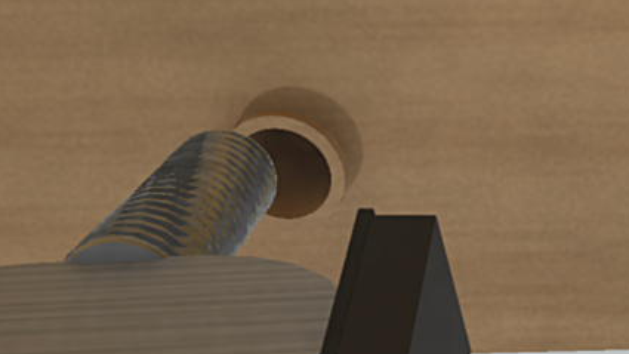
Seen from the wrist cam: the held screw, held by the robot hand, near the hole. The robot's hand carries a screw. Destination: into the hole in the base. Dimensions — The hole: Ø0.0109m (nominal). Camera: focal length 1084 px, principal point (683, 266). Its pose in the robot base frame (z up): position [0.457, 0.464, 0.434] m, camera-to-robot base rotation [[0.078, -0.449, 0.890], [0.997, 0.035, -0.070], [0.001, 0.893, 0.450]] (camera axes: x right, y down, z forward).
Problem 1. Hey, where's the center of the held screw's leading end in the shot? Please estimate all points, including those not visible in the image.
(226, 175)
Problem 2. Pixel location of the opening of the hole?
(281, 174)
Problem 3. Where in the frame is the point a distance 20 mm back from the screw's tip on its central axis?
(159, 256)
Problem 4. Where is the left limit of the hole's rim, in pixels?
(232, 175)
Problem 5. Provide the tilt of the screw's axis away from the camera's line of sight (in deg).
25
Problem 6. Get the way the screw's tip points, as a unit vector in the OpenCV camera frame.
[-0.11, -0.41, 0.91]
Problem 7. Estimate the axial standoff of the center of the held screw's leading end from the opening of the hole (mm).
14
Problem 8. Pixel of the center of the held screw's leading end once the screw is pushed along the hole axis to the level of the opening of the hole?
(268, 128)
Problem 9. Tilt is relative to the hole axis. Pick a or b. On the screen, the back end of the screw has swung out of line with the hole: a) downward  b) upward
b
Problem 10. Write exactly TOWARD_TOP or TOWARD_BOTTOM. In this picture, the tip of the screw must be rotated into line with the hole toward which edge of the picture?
TOWARD_TOP
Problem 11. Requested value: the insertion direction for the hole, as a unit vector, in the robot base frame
[0.99, -0.13, 0.00]
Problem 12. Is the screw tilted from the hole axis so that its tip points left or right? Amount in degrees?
3° left
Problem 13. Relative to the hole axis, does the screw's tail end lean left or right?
Right
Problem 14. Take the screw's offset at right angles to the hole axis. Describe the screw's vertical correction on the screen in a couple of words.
Move it down
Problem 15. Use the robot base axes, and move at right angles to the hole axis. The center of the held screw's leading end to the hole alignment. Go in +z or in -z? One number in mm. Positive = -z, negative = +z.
-5
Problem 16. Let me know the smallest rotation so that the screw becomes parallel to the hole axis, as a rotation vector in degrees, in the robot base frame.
[0, 3, 3]
